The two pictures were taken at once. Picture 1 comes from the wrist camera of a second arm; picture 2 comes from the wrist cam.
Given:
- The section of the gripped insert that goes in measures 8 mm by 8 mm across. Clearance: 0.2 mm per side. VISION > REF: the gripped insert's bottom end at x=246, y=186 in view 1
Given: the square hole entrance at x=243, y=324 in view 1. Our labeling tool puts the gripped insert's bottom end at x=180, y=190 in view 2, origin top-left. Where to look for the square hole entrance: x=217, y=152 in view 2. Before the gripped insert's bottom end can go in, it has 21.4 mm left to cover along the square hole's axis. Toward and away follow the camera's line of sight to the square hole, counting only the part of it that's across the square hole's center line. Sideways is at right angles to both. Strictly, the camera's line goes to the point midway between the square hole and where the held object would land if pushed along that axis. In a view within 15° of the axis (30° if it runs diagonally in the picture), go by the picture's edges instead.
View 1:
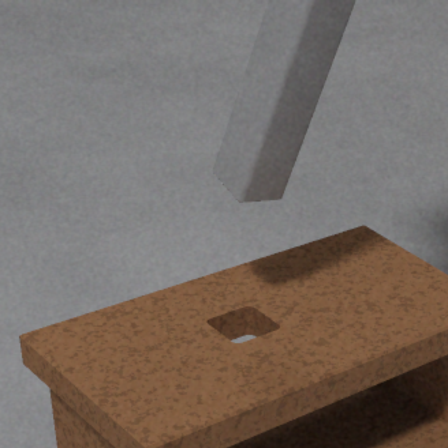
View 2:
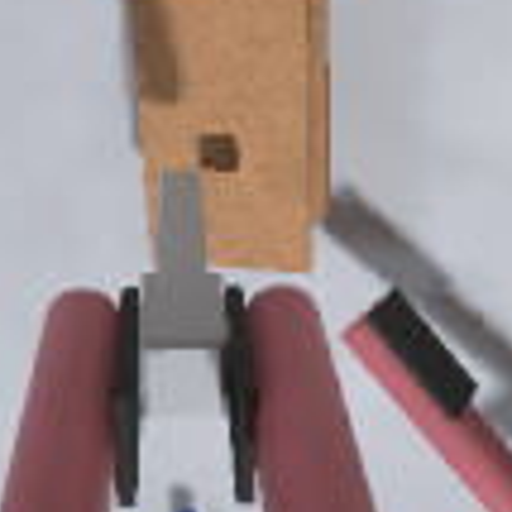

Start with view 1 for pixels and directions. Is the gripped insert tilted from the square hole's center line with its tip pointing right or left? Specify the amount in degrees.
17° left
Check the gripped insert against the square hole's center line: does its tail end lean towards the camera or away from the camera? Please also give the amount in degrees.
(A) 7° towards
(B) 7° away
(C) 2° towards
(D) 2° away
A
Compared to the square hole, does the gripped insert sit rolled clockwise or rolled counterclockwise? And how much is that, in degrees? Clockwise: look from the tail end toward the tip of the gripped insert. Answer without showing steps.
1° clockwise
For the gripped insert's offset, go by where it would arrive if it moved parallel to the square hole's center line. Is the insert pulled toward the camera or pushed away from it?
pushed
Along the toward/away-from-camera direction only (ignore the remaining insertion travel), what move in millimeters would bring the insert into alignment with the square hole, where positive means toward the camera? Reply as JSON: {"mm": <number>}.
{"mm": 3.4}
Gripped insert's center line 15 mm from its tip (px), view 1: x=278, y=97
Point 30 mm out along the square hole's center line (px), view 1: x=239, y=139
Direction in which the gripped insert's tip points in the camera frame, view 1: [-0.40, 0.72, 0.57]
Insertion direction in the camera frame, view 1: [-0.09, 0.82, 0.56]
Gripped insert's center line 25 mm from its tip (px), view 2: x=180, y=236
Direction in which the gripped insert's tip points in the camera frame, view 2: [-0.03, -0.31, 0.95]
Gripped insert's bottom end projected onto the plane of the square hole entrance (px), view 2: x=206, y=140
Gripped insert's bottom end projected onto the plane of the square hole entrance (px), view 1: x=249, y=312
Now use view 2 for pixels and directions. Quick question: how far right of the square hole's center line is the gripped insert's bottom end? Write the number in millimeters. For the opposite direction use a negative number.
-3.2
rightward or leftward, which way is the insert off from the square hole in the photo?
leftward
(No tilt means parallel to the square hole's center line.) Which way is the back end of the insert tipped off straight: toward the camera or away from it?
The back end is tipped toward the camera.
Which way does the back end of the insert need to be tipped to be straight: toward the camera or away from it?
The back end needs to be tipped away from the camera.
